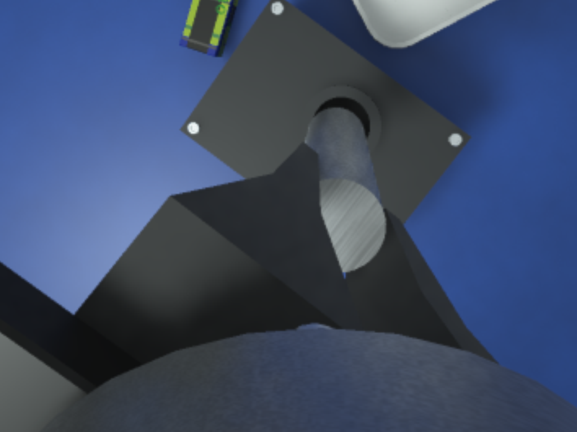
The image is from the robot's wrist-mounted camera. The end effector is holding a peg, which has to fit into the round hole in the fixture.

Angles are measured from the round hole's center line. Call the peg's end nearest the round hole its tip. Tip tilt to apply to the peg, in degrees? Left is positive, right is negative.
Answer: -4°

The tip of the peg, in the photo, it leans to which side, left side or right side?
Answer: left

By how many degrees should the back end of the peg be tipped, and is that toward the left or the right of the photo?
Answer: 4°, toward the left.

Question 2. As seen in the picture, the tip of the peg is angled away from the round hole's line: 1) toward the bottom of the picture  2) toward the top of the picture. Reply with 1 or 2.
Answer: 2

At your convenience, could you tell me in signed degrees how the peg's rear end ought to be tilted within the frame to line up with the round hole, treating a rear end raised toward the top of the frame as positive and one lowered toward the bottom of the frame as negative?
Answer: +6°
